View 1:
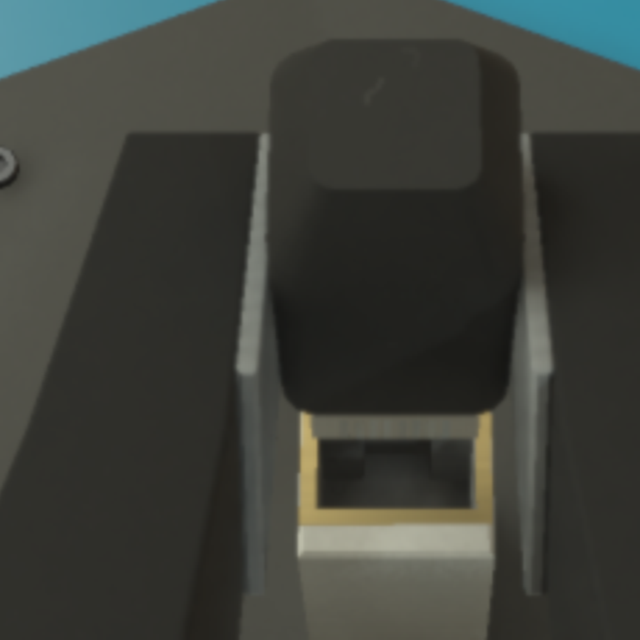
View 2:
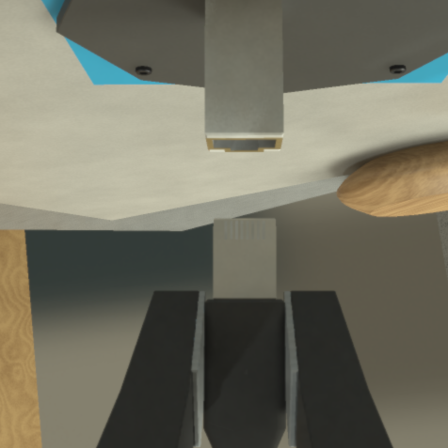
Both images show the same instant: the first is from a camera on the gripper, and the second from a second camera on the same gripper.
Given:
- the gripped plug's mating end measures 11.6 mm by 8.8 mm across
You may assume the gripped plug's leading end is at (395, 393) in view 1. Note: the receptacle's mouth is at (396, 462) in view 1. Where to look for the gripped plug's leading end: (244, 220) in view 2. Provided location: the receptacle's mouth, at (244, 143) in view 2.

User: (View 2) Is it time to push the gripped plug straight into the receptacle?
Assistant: Yes. It's lined up and straight, so slide it straight in.
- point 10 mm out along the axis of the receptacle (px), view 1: (395, 417)
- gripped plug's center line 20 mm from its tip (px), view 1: (395, 281)
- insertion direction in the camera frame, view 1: [0.01, 0.55, 0.83]
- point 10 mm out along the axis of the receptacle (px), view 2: (244, 194)
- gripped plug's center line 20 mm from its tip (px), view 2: (244, 327)
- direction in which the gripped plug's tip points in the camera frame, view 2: [0.00, -0.99, 0.17]
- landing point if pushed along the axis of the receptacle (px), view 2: (244, 143)
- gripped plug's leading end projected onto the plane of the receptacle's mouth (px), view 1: (396, 462)
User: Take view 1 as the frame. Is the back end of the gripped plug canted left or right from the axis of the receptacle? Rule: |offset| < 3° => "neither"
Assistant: neither
